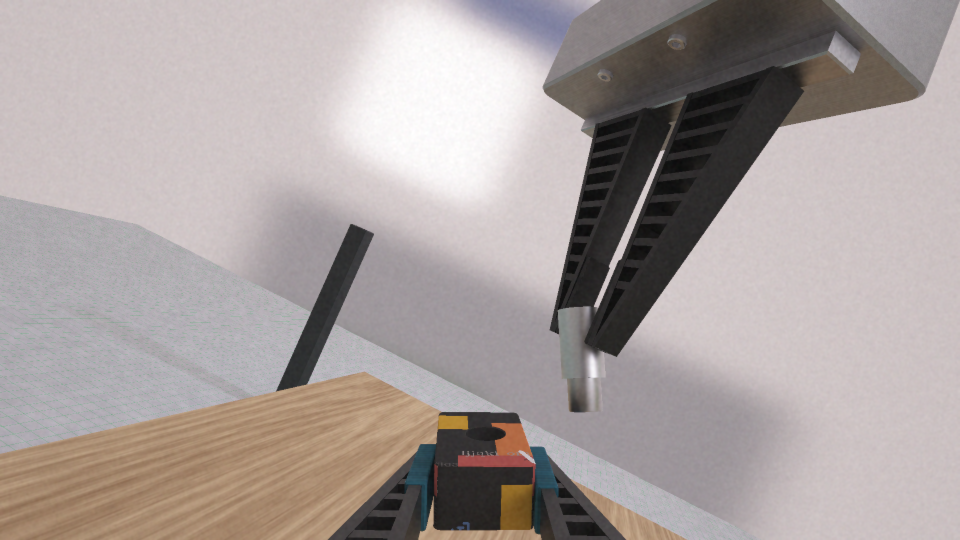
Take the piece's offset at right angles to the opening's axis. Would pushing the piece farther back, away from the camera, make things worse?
Yes

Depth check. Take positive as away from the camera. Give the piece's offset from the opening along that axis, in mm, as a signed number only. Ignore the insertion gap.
+9.2

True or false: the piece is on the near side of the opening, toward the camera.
False

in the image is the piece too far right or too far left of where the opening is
too far right

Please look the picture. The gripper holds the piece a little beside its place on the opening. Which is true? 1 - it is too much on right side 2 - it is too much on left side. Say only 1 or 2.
1

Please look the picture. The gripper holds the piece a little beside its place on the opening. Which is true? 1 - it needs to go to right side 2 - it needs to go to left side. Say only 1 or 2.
2

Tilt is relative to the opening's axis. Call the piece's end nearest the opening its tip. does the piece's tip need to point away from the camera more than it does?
yes

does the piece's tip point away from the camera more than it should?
no

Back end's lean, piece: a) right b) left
b

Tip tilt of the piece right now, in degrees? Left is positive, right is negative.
-5°
